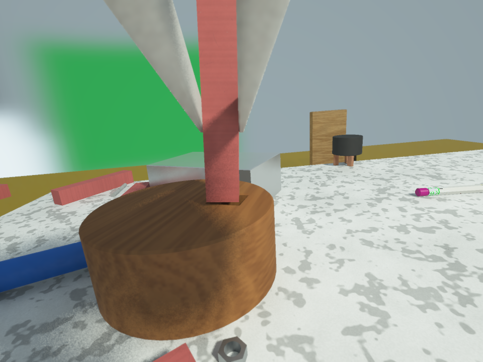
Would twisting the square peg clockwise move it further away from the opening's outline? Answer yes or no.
No
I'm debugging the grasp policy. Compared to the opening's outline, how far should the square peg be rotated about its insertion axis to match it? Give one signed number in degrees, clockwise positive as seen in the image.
19°
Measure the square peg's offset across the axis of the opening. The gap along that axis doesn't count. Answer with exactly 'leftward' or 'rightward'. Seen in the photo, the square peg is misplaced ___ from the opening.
leftward
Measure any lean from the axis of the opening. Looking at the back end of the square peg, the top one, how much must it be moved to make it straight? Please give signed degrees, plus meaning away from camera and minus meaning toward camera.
+3°
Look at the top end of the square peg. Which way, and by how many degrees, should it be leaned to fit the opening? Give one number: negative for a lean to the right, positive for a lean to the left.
+4°
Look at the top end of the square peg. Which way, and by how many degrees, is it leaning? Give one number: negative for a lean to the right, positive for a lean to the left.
-4°
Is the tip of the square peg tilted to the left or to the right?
The tip is tilted to the left.
